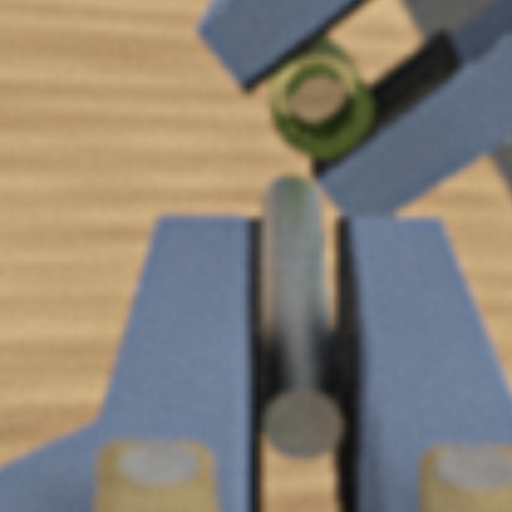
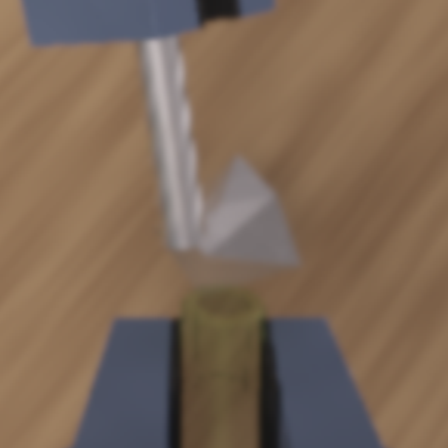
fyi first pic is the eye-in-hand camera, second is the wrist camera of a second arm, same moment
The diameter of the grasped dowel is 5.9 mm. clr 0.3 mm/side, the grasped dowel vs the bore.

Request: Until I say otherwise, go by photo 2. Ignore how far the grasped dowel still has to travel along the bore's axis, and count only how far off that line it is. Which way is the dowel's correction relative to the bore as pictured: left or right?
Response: Right
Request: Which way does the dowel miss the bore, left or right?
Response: left
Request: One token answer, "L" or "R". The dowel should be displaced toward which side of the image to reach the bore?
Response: R
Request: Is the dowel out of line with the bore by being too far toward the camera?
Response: No
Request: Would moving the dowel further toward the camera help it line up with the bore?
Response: Yes
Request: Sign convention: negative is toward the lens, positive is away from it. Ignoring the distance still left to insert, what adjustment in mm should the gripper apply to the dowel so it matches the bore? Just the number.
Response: -7.9
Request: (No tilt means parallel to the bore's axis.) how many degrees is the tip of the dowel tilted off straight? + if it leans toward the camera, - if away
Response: +8°
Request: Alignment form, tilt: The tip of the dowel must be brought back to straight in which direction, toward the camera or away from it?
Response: The tip must be brought back 8° away from the camera.
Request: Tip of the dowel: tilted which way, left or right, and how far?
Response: 9° to the right
